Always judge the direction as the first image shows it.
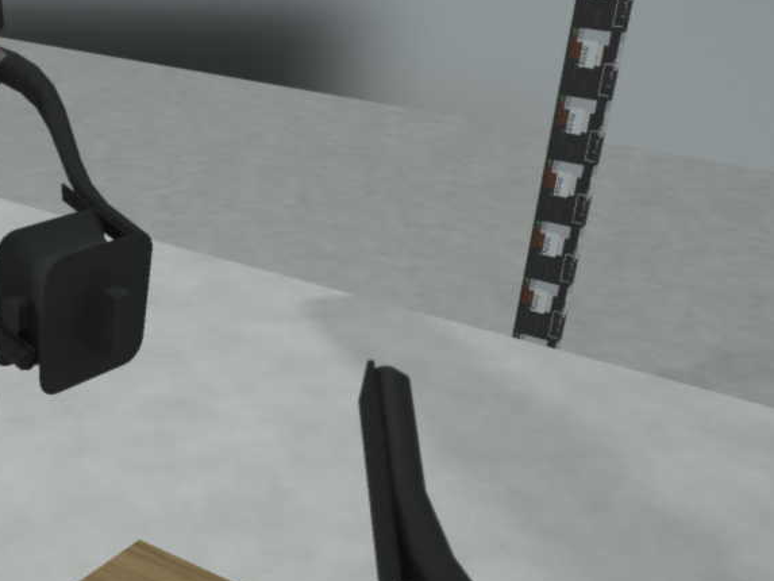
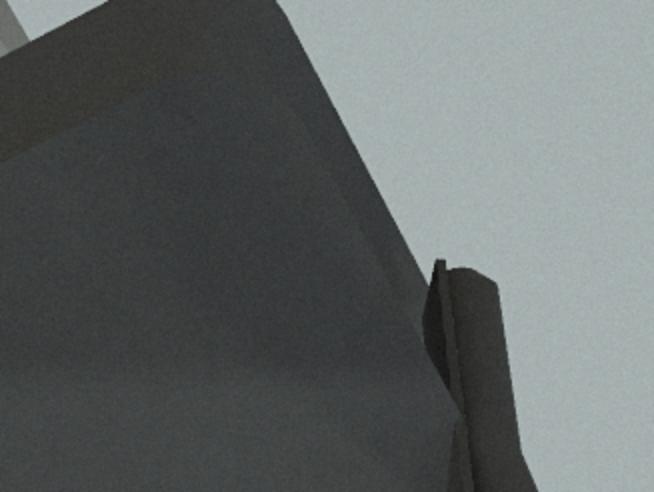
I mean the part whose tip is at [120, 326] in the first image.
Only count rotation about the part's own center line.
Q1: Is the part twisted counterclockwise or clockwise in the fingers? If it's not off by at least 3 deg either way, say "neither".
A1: Clockwise
